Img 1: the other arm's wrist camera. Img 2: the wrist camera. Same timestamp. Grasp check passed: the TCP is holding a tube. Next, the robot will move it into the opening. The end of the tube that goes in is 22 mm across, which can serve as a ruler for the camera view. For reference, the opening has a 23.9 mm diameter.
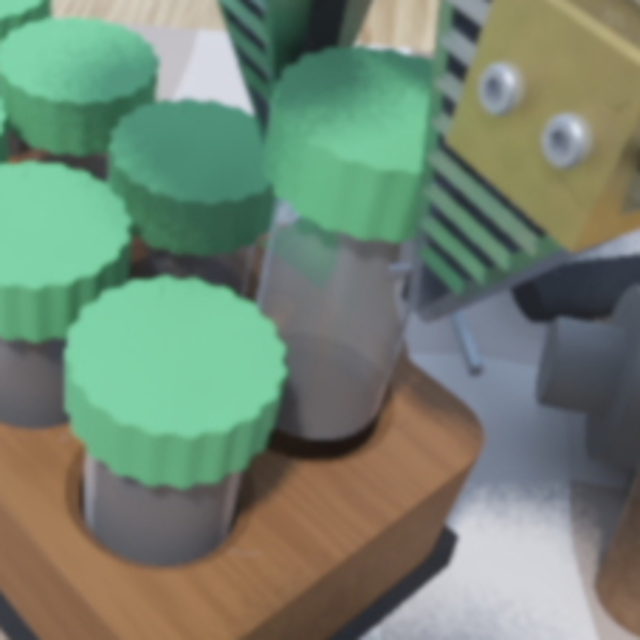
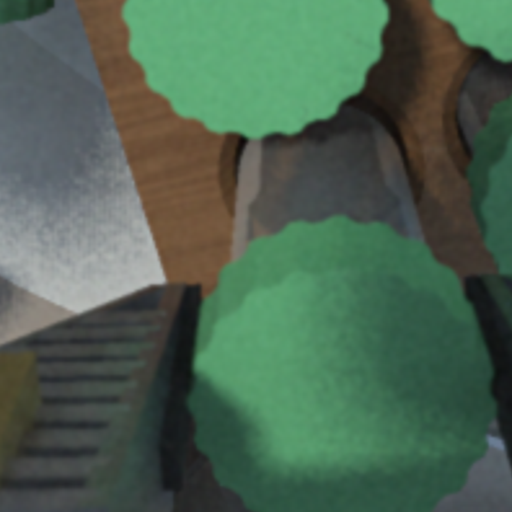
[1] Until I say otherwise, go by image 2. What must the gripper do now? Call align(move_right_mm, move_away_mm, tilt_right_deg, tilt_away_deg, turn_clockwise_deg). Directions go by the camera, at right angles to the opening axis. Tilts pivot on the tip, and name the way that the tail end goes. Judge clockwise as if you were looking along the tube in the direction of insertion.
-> align(0.1, 0.1, 0, 0, 0)
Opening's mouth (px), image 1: (308, 394)
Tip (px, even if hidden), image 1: (309, 389)
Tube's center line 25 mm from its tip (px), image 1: (342, 269)
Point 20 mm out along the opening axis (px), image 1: (333, 301)
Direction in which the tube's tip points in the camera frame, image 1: [-0.07, 0.65, 0.75]
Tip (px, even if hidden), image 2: (320, 176)
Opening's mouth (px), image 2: (321, 173)
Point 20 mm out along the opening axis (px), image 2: (327, 241)
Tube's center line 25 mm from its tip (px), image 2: (329, 266)
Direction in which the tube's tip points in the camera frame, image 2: [0.04, -0.25, 0.97]
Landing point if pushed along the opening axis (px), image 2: (320, 172)
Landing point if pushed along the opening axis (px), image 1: (308, 394)
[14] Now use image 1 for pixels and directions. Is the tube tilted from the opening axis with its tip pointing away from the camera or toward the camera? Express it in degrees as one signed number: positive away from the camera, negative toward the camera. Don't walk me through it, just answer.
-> -0.2
